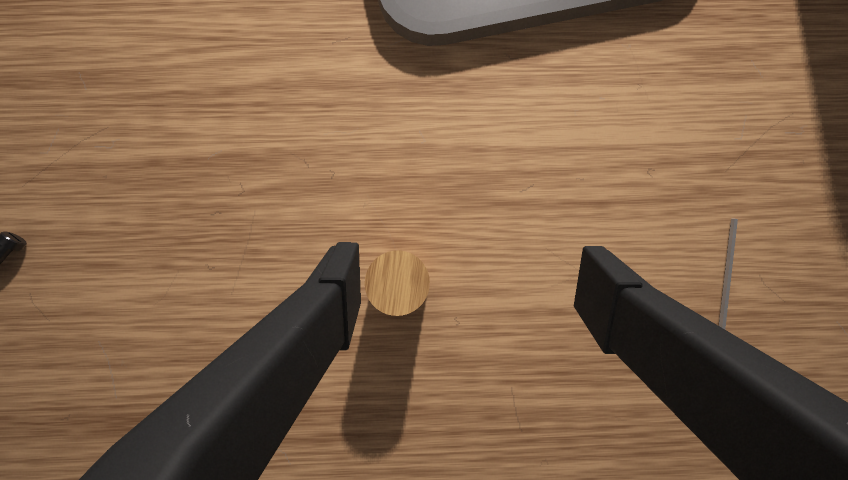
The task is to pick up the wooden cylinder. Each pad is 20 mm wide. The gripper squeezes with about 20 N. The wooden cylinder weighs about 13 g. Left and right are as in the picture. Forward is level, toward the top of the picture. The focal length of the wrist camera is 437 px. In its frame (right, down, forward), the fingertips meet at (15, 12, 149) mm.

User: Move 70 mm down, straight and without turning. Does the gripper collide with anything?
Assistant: Yes
